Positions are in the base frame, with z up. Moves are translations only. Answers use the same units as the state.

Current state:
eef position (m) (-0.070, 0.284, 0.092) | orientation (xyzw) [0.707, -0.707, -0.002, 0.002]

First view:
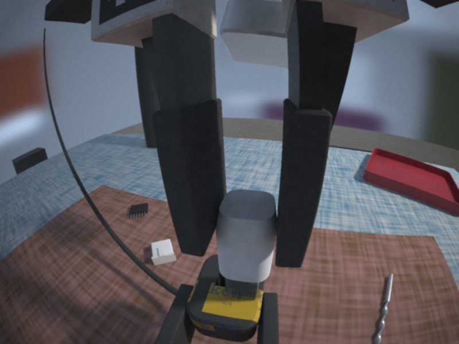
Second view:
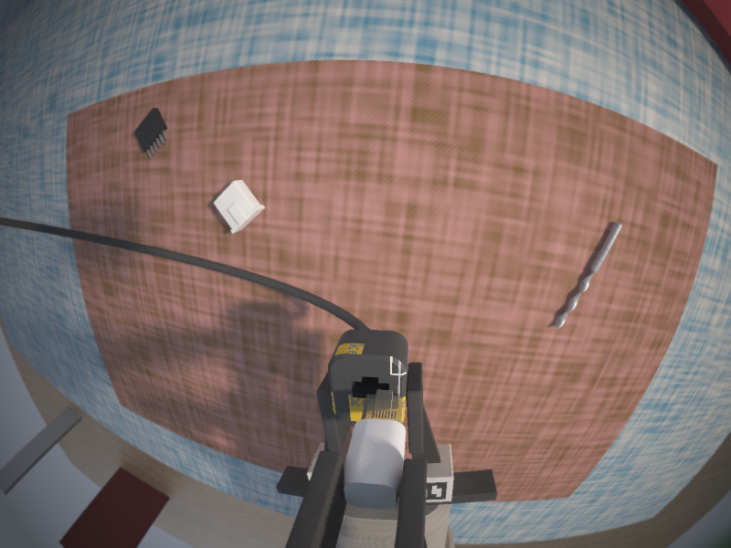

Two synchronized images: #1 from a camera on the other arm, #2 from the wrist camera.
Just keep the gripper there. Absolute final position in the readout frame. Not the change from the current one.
(-0.070, 0.284, 0.092)

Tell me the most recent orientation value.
[0.707, -0.707, -0.002, 0.002]
